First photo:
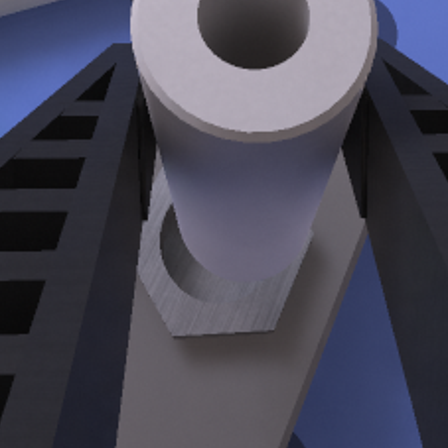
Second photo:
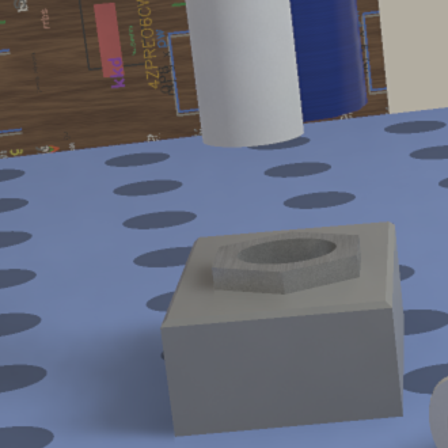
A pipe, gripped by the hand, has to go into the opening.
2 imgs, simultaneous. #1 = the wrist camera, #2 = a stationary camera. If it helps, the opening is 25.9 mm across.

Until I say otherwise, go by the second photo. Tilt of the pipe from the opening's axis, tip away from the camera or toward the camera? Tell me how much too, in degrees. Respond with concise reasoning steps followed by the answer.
If it were straight, the pipe would be seen about 79° from end-on
It's seen about 79° from end-on
Its back end leans 79 - 79 = 0°
Answer: 0 degrees

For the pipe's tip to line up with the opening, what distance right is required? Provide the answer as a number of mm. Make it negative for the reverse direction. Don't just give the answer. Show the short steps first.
Tip at [253, 136], opening at [286, 250]
Gap along the axis ≈ 31.3 mm
Pushed straight in, it lands at [267, 254]
Its miss has a component of 19.8 px left
Scale that way ≈ 3.88 px/mm
Offset = 19.8 / 3.88 = 5.1 mm
Answer: 5.1

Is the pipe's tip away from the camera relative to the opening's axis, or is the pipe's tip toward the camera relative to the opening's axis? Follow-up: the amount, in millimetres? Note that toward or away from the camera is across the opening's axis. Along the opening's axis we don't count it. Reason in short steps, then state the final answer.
Tip at [253, 136], opening at [286, 250]
Gap along the axis ≈ 31.3 mm
Pushed straight in, it lands at [267, 254]
Its miss has a component of 1.7 px toward the camera
Scale that way ≈ 0.93 px/mm
Offset = 1.7 / 0.93 = 1.8 mm
Answer: Toward, 1.8 mm

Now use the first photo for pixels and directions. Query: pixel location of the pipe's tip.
[243, 209]

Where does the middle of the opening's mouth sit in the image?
[217, 239]

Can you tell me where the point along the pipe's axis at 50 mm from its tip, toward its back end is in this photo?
[247, 133]

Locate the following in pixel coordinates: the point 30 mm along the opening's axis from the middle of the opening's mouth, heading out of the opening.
[215, 209]

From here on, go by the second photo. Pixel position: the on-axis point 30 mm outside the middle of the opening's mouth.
[273, 138]

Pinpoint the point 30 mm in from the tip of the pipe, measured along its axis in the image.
[239, 19]

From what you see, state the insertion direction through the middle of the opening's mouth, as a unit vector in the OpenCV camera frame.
[0.06, 0.95, 0.30]

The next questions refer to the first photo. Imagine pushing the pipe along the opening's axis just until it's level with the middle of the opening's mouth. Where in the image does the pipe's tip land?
[242, 239]

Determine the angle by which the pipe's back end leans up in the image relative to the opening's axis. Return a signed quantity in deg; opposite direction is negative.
0
